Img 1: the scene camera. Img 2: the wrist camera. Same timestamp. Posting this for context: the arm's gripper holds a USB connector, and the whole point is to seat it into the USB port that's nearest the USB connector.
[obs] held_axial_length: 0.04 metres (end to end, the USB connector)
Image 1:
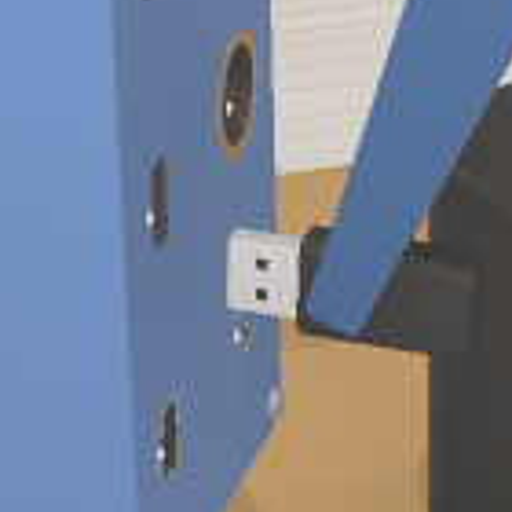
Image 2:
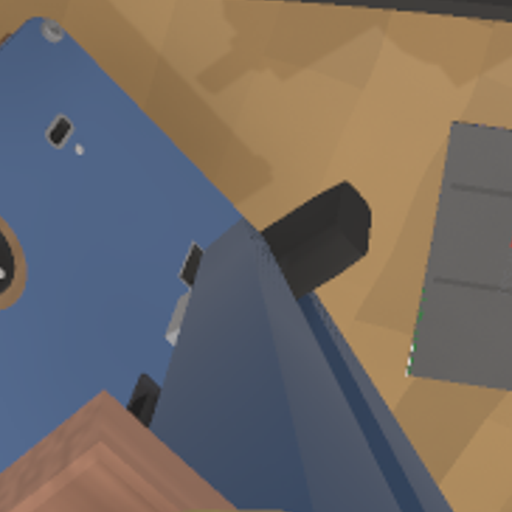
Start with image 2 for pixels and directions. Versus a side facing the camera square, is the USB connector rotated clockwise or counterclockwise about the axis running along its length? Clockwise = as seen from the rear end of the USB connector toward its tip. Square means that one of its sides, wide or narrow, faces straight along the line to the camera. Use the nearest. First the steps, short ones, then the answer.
Across its tip, its midline runs from (171, 316) to (188, 333)
Square to the camera, that would run from (173, 314) to (186, 335)
So it's rolled about 24° counterclockwise
Final answer: counterclockwise

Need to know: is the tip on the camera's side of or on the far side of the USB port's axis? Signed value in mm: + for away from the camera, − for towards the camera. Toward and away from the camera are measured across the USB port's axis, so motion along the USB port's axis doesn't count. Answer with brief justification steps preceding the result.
Image 2: tip at (179, 325), USB port at (143, 408)
Image 1: tip at (231, 267), USB port at (159, 203)
Let g be the gap along the axis, d the offset away from image 2's camera, and s the offset downward in image 2
s ≈ -10.1 mm
In image 2 it looks 12.7 mm out along the axis: 0.76 g + 0.65 d + 0.02 s = 12.7
In image 1 it looks 8.7 mm across the axis (down is positive): 1.0 d - 0.01 s = 8.7
Solving: g = 9.6 mm, d = 8.6 mm
Final answer: 8.6

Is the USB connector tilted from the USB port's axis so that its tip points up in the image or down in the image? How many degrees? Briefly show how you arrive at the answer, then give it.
Tip at (179, 325)
30 mm back along its center line: (308, 246)
If it were straight, that would be at (306, 250)
The difference has a component of 3.5 px up in the image
At about 6.06 px/mm, that's 3.5 / 6.06 = 0.6 mm
Its rear end leans asin(0.6 / 30) = 1° that way, so its tip points down in the image
Final answer: down, 1°
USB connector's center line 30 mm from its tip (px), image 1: (415, 296)
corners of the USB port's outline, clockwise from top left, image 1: (163, 159), (166, 233), (156, 248), (152, 173)
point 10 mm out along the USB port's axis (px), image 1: (221, 210)
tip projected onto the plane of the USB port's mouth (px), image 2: (143, 345)
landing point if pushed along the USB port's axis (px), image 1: (172, 261)

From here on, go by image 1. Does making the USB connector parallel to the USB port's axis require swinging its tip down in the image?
yes

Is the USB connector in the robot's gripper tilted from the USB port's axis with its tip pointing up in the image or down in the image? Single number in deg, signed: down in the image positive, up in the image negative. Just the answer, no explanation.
-2
